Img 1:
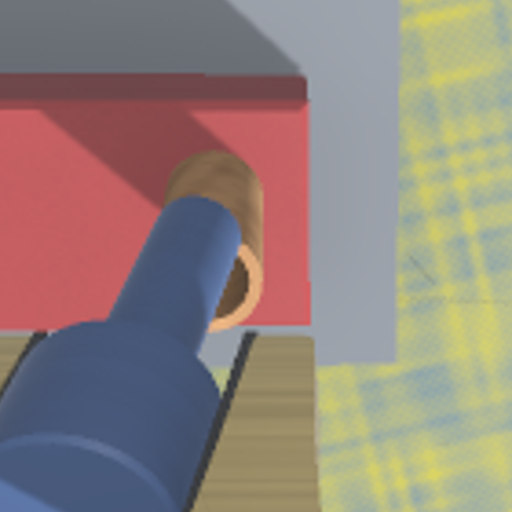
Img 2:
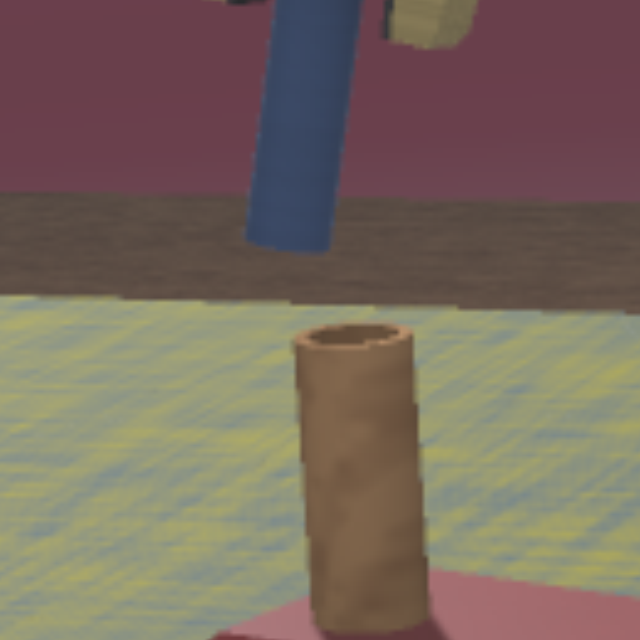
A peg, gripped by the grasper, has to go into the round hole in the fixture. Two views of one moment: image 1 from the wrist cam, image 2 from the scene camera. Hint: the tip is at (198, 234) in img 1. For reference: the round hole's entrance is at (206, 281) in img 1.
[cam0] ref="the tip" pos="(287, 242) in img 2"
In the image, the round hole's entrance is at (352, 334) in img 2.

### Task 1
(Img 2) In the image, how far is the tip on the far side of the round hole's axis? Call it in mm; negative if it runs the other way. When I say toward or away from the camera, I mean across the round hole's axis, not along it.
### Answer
-7.5
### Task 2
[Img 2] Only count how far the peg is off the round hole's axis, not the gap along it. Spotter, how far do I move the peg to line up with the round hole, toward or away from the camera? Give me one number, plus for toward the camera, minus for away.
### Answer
-7.5 mm
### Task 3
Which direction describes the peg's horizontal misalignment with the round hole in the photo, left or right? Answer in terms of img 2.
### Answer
Left
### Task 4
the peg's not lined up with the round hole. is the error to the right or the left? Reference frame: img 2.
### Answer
to the left
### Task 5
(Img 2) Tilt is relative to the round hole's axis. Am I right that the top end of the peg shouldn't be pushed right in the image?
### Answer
Yes
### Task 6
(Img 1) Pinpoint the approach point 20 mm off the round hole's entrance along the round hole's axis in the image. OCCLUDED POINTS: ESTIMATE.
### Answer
(199, 359)
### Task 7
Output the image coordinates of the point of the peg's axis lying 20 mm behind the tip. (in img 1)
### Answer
(153, 335)
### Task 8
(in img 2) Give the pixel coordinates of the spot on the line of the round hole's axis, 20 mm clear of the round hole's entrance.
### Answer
(339, 135)
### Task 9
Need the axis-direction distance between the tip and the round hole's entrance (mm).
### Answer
11.1
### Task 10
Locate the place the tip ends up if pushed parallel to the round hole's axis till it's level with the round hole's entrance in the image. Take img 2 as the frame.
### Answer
(294, 354)
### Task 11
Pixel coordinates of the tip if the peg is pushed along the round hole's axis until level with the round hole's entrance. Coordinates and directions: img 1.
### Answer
(202, 198)
